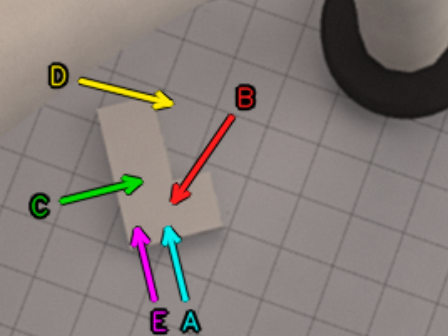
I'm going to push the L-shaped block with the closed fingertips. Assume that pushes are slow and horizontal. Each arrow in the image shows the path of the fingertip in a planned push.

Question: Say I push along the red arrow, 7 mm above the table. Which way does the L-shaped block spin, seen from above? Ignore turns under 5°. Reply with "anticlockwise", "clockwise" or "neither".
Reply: clockwise

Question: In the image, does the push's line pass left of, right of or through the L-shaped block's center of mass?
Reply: Right of it

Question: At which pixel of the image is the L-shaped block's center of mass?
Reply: [154, 180]

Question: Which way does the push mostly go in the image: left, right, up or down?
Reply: down

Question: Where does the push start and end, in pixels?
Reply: From [231, 117] to [174, 200]
